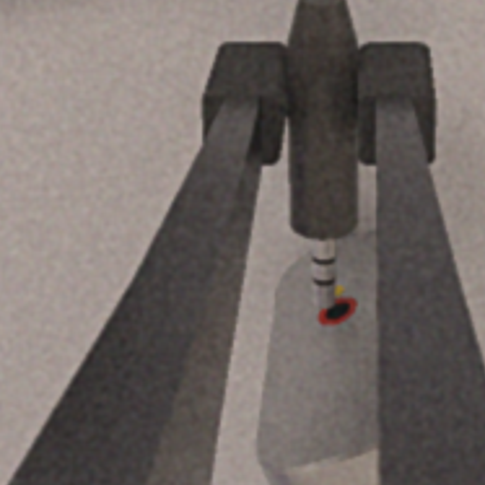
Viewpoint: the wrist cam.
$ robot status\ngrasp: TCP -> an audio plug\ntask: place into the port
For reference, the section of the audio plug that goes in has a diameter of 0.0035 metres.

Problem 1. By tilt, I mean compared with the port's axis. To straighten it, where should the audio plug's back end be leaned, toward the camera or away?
It should be leaned away from the camera.

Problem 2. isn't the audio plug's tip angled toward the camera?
no

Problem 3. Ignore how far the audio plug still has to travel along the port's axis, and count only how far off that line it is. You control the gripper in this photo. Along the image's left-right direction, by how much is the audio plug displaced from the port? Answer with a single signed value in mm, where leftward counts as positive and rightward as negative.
+1.4 mm

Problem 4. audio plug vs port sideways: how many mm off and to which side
1.4 mm, left

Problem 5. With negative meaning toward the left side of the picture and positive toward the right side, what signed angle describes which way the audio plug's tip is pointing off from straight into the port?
-19°

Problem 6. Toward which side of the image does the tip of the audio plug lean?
Left
